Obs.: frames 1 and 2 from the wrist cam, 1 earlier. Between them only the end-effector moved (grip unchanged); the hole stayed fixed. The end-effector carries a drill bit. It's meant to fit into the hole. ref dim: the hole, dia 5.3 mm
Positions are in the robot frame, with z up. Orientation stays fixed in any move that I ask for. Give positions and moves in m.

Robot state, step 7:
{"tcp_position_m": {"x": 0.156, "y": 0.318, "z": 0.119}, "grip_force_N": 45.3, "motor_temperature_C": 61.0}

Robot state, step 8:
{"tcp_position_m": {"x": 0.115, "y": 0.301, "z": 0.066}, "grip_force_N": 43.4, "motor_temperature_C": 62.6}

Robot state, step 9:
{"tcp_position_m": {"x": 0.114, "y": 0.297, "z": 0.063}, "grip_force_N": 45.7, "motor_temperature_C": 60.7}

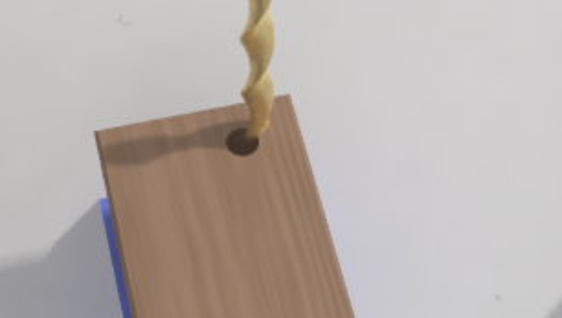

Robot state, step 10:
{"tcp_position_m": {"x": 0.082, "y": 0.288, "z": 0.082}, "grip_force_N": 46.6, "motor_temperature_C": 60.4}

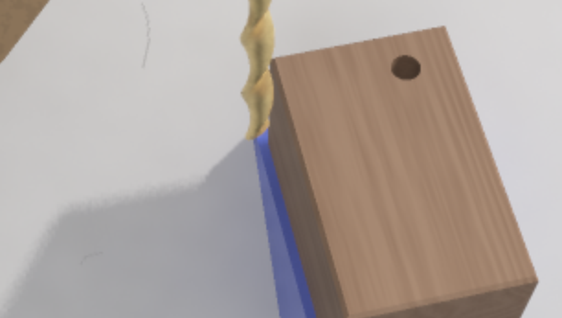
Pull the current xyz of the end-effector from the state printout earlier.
{"x": 0.082, "y": 0.288, "z": 0.082}
